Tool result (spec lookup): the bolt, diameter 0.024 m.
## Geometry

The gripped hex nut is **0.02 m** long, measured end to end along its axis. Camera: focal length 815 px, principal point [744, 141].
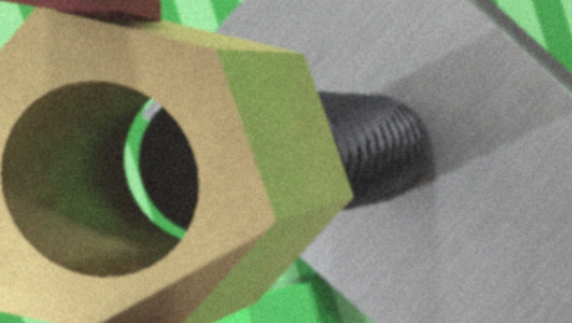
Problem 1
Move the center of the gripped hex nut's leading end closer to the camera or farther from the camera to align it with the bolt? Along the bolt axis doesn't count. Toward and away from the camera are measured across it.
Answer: farther

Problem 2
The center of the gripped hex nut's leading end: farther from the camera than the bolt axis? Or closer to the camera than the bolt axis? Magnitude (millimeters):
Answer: closer, 1.1 mm

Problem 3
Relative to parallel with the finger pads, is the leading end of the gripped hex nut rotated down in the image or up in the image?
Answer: up

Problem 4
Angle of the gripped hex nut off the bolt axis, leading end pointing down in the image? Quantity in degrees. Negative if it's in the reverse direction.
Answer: -3

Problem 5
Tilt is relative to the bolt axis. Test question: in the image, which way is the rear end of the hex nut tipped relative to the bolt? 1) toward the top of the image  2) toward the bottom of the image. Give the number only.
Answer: 2
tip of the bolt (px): [210, 162]
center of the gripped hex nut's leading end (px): [207, 162]
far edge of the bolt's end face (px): [139, 167]
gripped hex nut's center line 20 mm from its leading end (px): [102, 179]
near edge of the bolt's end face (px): [281, 156]
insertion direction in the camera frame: [0.00, -0.03, 1.00]
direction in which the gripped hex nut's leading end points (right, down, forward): [0.00, -0.08, 1.00]
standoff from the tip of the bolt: 2.3 mm
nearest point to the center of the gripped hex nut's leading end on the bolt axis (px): [200, 162]
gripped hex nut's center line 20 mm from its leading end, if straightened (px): [102, 171]
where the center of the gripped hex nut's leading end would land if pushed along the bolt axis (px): [217, 161]
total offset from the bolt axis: 1.1 mm
